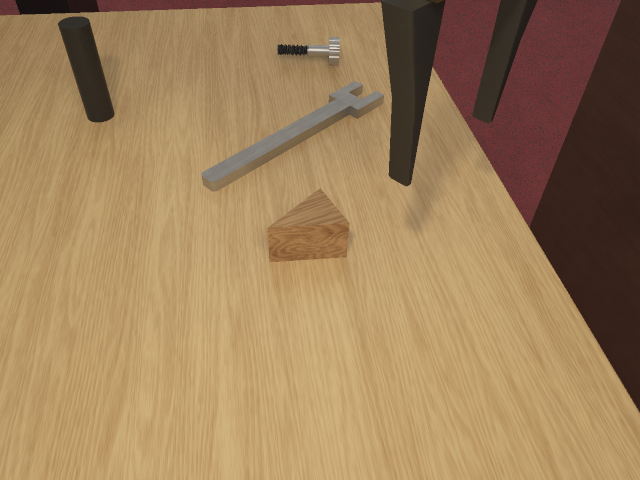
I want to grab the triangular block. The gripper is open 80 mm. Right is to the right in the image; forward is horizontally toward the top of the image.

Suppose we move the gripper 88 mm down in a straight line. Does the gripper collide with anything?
No.
